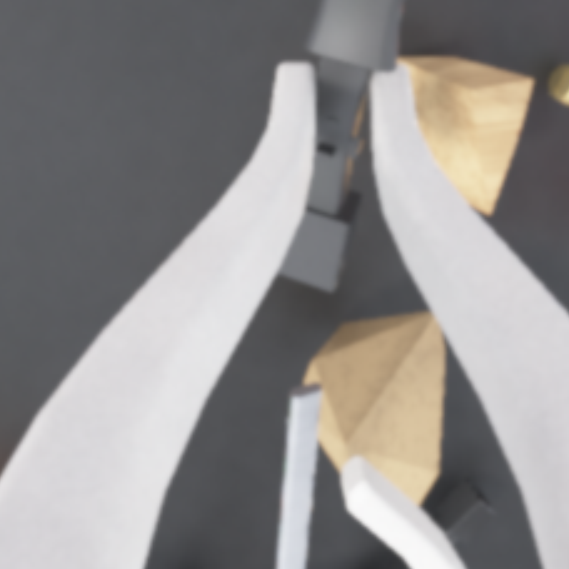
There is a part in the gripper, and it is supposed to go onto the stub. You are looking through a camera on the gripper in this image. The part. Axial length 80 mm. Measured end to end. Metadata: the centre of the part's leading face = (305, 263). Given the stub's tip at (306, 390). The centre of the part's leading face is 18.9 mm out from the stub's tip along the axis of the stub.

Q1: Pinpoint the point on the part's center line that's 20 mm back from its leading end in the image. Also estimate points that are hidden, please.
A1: (327, 159)

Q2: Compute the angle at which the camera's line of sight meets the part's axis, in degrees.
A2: 51

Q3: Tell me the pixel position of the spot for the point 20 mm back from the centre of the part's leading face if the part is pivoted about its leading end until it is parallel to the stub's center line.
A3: (314, 158)

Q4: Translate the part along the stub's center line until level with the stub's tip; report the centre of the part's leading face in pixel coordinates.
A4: (297, 354)

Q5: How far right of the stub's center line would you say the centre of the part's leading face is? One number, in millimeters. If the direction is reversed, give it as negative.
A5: -2.0

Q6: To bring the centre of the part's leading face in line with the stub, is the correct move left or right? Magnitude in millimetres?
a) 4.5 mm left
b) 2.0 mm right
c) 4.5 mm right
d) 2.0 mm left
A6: b

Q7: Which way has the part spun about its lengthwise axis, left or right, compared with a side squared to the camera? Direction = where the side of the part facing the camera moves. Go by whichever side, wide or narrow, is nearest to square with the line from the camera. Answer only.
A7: left

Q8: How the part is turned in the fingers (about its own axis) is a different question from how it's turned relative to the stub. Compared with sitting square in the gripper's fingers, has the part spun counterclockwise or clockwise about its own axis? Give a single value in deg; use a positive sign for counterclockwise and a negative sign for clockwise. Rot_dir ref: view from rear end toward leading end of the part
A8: -15

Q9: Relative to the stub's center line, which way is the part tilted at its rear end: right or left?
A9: right

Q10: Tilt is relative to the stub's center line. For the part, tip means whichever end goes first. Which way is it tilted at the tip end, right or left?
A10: left

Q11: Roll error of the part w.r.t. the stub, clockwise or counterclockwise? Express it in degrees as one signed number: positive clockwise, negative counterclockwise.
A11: 41

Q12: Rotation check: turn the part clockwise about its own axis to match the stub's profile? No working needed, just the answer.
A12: no

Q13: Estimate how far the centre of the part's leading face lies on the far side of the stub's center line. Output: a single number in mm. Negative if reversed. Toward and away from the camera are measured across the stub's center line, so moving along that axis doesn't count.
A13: 7.1

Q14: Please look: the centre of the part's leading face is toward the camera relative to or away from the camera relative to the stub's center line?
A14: away

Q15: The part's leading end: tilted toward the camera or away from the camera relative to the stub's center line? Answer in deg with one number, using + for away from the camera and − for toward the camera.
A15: -1
